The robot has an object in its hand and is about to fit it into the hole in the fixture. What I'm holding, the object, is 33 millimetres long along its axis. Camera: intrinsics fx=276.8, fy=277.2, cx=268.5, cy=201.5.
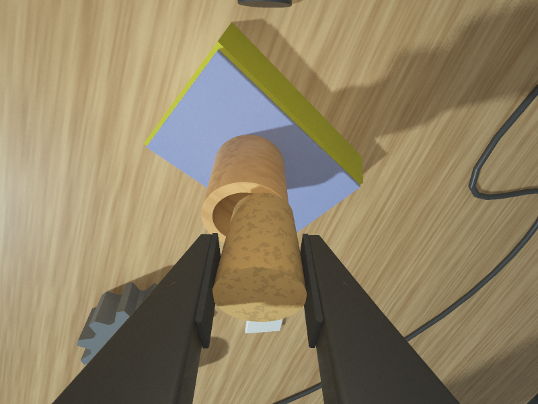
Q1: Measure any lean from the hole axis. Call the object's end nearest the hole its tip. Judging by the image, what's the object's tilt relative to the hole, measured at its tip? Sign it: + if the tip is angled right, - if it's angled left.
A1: 2°

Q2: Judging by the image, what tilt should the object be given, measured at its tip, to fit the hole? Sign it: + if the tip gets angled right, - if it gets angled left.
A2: -2°

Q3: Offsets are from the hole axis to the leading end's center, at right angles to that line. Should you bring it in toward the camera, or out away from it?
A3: Out away from it

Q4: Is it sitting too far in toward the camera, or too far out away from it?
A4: Too far in toward the camera

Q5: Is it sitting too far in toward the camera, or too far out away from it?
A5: Too far in toward the camera

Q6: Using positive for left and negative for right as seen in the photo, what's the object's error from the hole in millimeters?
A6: -6 mm

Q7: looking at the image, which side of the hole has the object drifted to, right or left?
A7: right
